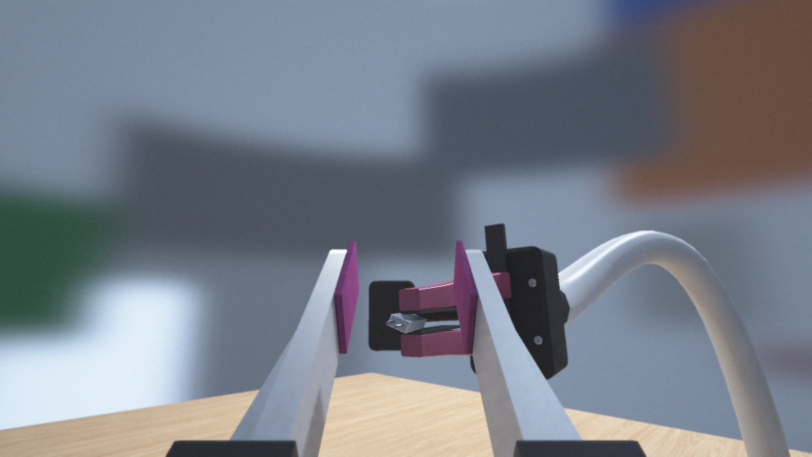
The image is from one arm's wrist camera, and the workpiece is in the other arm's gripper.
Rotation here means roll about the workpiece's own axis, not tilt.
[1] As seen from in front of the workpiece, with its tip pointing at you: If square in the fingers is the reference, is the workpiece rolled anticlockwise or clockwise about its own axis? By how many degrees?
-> 23° clockwise

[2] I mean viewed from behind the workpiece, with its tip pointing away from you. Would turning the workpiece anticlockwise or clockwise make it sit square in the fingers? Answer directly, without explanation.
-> clockwise

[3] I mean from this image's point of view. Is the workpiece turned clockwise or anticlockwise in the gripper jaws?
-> clockwise

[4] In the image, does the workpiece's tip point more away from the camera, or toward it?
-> toward
